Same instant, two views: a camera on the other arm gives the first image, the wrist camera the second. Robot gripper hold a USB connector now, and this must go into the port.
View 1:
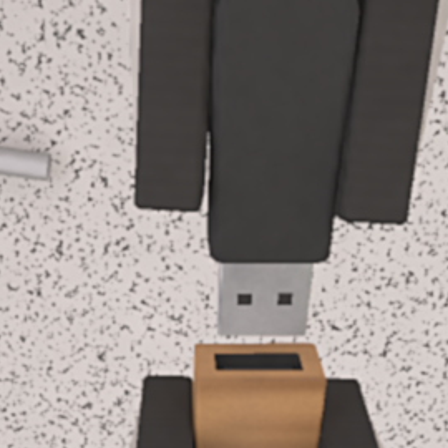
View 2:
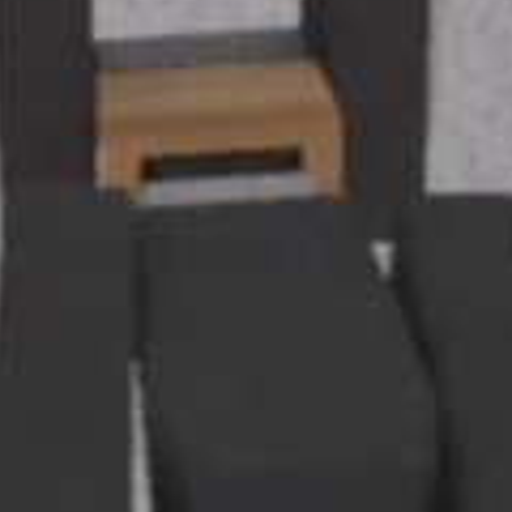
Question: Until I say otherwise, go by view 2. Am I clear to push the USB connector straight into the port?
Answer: Yes. It's lined up and straight, so guide it straight in.
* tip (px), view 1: (260, 329)
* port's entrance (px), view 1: (257, 361)
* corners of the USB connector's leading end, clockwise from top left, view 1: (215, 321), (301, 321), (306, 337), (217, 337)
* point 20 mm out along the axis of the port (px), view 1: (267, 228)
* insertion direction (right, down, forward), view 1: [-0.01, 0.84, 0.54]
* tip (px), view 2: (228, 206)
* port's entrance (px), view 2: (222, 181)
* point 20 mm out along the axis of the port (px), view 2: (247, 284)
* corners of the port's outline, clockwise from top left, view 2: (137, 156), (303, 145), (305, 205), (141, 216)
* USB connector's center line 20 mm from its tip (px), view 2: (255, 320)
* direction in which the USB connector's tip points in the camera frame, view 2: [-0.04, -0.31, 0.95]
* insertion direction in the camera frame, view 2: [-0.04, -0.31, 0.95]
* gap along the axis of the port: 5.3 mm
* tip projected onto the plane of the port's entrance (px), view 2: (222, 182)
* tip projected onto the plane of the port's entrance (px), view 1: (257, 361)
